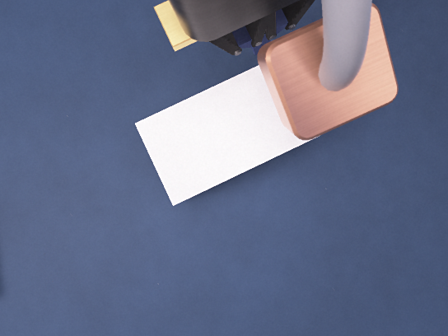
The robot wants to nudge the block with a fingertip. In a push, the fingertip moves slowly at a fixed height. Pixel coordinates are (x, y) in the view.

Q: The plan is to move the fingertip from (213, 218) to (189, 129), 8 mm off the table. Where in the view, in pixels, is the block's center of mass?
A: (230, 132)

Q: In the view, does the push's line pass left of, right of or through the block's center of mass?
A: Left of it

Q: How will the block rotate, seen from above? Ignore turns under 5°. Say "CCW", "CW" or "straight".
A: CW
